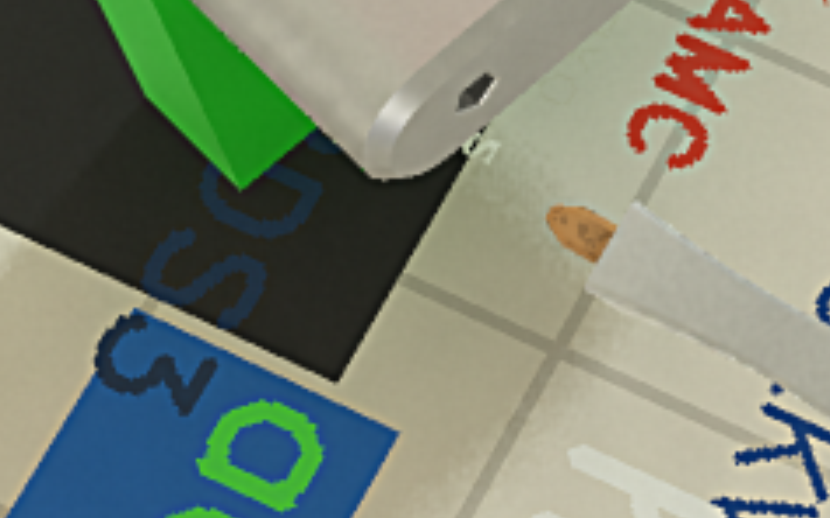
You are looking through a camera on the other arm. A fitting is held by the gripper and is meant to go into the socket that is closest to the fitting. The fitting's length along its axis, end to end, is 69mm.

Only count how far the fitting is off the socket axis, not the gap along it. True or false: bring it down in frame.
False

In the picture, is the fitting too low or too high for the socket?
It's too low in the picture.

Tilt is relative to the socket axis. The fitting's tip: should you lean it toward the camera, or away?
toward

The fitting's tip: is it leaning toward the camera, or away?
away

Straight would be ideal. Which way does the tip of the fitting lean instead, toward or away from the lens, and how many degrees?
Away from the lens, 5°

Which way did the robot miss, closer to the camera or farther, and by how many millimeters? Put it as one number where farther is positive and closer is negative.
+1.5 mm

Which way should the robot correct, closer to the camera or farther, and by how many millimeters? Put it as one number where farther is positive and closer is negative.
-1.5 mm

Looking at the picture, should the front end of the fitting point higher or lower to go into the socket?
higher

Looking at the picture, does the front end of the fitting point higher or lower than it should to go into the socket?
lower

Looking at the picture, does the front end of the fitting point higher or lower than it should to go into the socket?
lower
